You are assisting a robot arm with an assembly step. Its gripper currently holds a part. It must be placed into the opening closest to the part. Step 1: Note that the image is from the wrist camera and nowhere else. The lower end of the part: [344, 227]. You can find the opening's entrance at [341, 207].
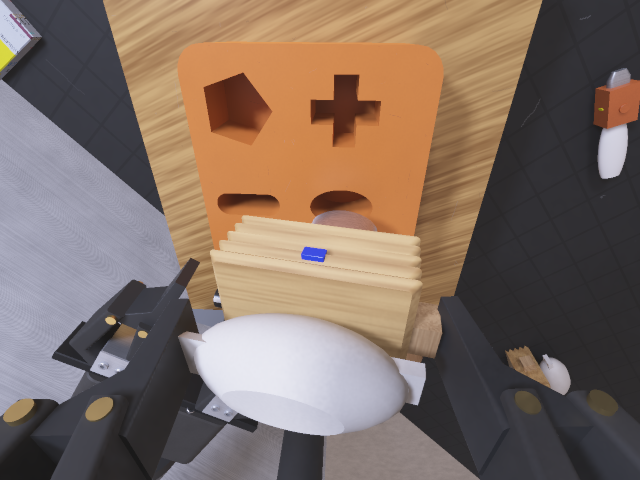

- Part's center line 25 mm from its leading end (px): [333, 259]
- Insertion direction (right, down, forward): [0.06, -0.53, 0.85]
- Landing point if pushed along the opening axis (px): [344, 212]

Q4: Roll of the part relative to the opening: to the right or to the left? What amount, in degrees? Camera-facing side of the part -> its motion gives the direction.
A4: 0°

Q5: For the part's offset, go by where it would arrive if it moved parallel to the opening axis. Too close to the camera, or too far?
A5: Too far.

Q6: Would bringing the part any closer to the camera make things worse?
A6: No

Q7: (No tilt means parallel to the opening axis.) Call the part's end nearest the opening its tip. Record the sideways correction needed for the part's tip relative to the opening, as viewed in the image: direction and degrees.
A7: Left, 10°

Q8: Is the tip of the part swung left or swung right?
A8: It's swung right.

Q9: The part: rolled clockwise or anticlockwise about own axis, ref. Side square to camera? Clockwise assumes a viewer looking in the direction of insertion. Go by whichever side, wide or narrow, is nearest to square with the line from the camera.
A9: Anticlockwise

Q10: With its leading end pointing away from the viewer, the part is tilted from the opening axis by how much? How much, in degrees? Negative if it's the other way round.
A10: 0
